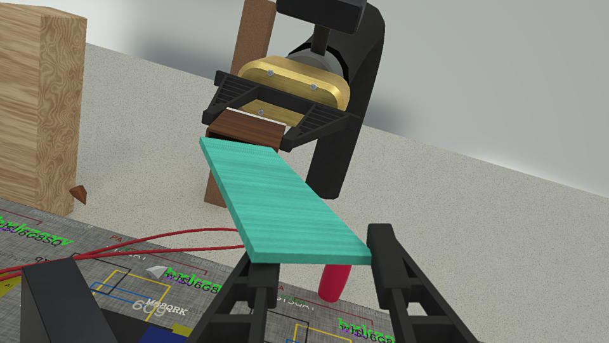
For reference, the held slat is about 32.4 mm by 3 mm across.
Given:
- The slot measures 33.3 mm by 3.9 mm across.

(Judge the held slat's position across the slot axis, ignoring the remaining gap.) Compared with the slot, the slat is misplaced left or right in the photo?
Right

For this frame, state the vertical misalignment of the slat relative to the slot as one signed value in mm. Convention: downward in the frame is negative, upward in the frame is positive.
+5.6 mm

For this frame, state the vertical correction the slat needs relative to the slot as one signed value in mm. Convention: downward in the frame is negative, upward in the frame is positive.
-5.6 mm

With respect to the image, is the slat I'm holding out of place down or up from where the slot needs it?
up

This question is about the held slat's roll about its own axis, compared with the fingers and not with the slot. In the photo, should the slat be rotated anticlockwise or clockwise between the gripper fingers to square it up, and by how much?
It should be rotated 16° anticlockwise between the fingers.

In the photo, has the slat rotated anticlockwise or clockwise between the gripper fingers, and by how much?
It has rotated 16° clockwise between the fingers.

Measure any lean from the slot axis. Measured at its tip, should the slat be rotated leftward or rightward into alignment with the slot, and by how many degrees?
Rightward, 24°

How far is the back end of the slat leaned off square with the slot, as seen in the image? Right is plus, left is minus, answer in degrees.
24°
